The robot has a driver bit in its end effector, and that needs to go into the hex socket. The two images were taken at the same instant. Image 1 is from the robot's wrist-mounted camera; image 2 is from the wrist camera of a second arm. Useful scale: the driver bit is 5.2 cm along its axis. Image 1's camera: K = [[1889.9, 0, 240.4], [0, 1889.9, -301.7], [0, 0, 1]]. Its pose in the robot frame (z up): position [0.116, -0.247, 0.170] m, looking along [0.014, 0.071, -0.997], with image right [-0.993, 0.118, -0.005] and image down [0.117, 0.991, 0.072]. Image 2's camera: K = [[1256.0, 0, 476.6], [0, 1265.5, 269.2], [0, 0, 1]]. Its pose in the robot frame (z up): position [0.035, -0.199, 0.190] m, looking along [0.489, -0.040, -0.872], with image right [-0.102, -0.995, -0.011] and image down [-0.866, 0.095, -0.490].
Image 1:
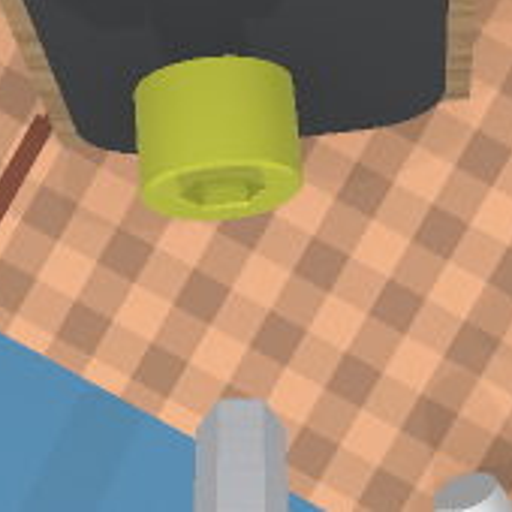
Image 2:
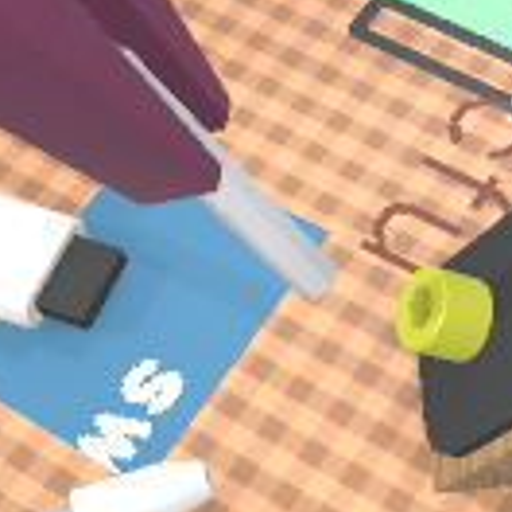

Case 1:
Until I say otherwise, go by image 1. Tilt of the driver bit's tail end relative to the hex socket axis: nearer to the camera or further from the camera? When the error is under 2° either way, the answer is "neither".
nearer
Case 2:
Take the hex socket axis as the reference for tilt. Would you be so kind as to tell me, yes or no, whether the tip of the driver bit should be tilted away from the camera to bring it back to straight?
No
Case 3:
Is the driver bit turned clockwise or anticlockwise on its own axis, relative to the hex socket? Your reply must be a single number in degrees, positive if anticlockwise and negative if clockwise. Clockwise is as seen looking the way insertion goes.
-6
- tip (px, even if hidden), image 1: (240, 424)
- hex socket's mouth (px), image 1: (222, 194)
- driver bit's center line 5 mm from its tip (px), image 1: (240, 476)
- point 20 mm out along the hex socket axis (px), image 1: (244, 452)
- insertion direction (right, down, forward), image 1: [-0.09, -0.82, 0.56]
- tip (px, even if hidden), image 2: (317, 280)
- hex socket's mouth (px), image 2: (419, 307)
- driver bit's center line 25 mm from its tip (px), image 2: (229, 191)
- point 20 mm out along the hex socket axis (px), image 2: (305, 278)
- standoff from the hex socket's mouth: 18.0 mm
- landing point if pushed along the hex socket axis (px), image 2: (419, 306)
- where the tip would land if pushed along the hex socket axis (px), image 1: (221, 193)
